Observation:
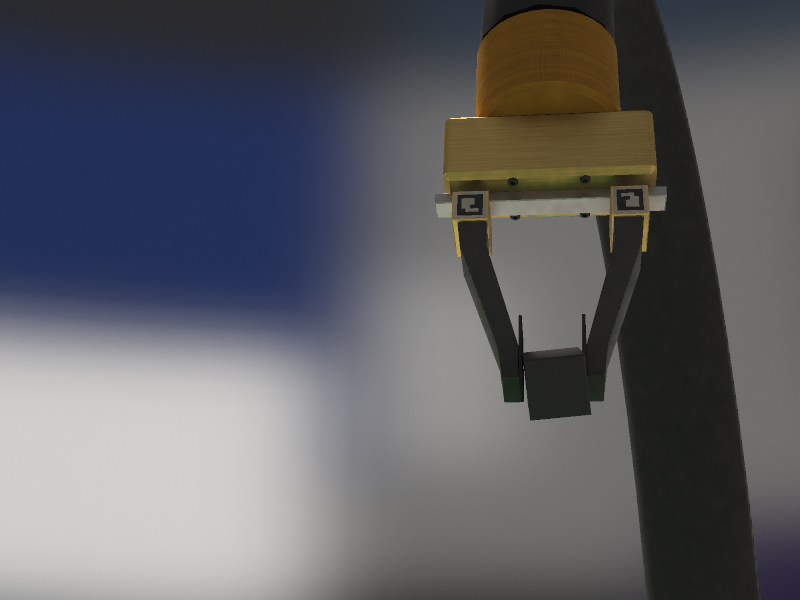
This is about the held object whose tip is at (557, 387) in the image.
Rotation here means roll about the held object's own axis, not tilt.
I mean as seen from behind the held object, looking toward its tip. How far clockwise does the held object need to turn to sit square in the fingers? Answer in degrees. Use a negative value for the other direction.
-5
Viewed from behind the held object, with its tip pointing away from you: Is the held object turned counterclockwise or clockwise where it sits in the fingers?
Clockwise
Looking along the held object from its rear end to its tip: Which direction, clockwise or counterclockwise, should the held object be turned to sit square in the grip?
Counterclockwise
